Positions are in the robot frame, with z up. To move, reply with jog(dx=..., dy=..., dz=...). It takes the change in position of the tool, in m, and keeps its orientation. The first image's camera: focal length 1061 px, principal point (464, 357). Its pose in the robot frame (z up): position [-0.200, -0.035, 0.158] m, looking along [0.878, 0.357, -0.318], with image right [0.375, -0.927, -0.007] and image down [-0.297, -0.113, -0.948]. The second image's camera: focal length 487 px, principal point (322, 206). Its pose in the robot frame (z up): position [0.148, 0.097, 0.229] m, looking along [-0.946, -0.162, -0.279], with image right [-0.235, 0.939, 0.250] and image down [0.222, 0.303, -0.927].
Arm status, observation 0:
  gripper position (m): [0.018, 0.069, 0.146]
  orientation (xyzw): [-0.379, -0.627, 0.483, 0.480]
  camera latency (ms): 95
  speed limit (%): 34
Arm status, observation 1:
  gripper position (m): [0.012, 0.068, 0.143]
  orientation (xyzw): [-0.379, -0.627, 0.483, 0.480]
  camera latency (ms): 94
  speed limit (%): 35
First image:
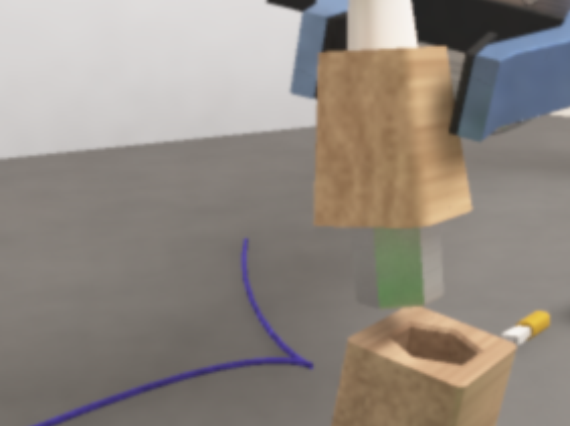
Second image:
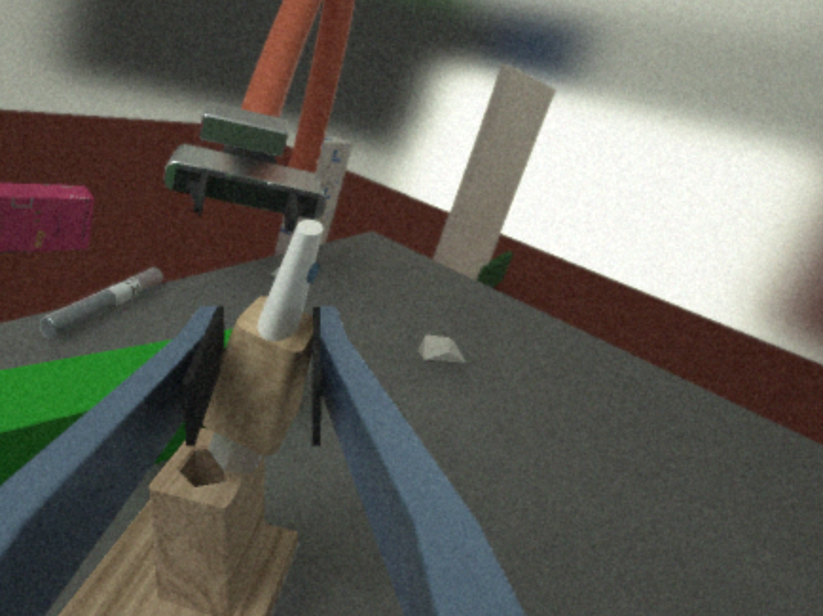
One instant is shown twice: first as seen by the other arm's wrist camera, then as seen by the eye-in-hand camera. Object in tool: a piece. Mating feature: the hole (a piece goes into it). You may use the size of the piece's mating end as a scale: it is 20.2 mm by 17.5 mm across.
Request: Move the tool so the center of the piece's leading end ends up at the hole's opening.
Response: jog(dx=0.000, dy=-0.009, dz=-0.009)
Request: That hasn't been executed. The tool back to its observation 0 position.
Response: jog(dx=0.006, dy=0.001, dz=0.003)
